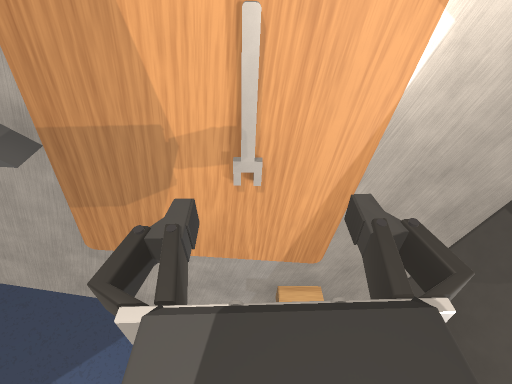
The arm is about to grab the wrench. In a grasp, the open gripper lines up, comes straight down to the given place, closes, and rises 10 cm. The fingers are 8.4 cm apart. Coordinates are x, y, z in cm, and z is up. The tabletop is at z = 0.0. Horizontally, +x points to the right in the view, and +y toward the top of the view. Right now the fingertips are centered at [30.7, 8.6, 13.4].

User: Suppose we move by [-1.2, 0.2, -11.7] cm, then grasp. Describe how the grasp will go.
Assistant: The fingers miss it, and close on air.

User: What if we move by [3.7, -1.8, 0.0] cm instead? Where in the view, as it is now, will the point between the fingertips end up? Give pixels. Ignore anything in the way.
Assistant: [332, 229]

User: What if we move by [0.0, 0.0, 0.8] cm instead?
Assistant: [273, 219]

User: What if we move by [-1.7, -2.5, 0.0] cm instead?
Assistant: [243, 238]

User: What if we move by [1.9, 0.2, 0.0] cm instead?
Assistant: [306, 205]

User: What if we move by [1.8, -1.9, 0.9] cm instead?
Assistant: [302, 242]

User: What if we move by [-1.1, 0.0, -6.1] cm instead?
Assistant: [251, 151]

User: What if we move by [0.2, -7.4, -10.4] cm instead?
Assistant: [265, 191]

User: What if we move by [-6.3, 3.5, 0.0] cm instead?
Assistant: [141, 157]
